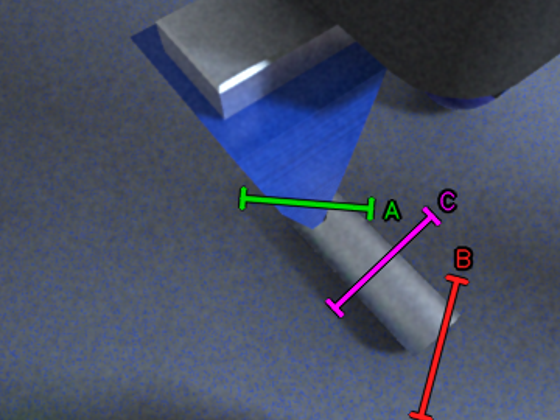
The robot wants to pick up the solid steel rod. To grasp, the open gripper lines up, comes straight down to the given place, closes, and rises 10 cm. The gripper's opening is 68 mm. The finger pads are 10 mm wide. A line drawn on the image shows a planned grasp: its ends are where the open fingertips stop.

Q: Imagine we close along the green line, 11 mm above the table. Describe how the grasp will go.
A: It slips out as the fingers close.
